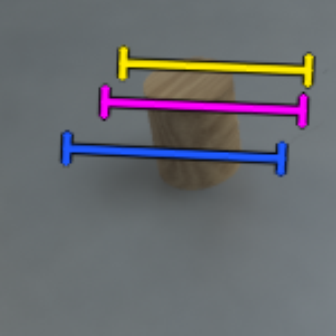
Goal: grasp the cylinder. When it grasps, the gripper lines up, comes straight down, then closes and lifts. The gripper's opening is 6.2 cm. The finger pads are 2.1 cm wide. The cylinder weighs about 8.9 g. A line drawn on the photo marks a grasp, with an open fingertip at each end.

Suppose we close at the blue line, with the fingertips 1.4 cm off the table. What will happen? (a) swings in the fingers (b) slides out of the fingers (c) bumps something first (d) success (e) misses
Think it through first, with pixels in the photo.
Open fingertips: (66, 148) and (281, 158)
Way in: clear.
The fingers overlap it by 1.5 cm from their tips.
Width at the pads: 2.3 cm
Once gripped, the pads press on it about 15° from head-on.
Weight: about 8.9 g
Center of mass: (194, 122), 0.9 cm horizontally from the middle of where it's gripped
The pads can hold that.
Answer: d
